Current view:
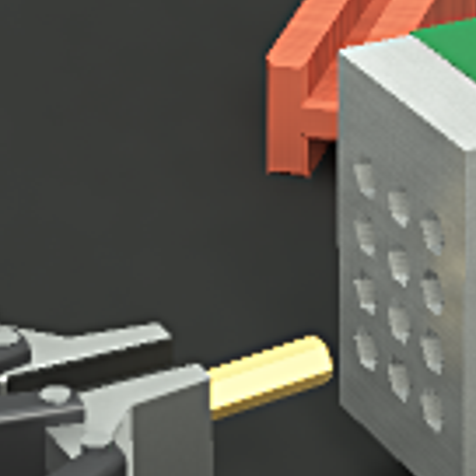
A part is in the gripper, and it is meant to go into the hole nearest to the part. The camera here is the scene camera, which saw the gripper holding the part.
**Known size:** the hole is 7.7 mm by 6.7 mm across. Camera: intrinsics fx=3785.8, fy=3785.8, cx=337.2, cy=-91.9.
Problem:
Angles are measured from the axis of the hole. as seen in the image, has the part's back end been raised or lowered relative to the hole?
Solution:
it's been lowered.

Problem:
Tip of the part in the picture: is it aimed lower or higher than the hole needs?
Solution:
higher

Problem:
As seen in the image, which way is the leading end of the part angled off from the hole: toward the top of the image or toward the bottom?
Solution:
top

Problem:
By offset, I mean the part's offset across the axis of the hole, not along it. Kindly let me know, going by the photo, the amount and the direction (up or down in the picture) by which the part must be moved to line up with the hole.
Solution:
Up, 3 mm
